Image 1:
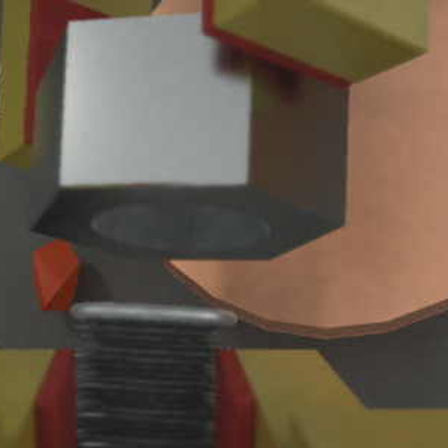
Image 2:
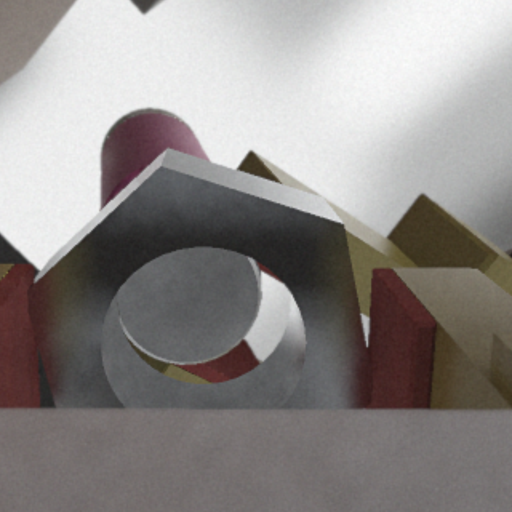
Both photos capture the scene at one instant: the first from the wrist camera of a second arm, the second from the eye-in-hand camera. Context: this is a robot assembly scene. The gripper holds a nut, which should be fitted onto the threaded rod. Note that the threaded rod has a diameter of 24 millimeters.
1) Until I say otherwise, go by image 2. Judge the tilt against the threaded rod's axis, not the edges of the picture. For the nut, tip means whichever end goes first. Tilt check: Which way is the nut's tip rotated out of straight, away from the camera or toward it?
The tip is rotated 5° away from the camera.

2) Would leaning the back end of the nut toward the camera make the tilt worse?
Yes

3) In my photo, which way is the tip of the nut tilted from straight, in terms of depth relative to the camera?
Away from the camera

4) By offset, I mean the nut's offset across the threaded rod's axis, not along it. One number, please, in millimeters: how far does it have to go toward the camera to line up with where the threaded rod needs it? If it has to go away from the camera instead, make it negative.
-2.4 mm

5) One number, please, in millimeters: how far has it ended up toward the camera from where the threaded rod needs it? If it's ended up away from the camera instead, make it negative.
+2.4 mm

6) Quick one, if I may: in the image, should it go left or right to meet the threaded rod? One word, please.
left

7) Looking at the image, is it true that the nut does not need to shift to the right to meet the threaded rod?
Yes

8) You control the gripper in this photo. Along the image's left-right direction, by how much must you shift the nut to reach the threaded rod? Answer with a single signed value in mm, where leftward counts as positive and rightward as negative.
+2.0 mm

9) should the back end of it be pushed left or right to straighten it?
right

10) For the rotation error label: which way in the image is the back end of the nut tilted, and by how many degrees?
Left, 5°

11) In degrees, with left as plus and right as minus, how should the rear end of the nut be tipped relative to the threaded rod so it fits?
-5°
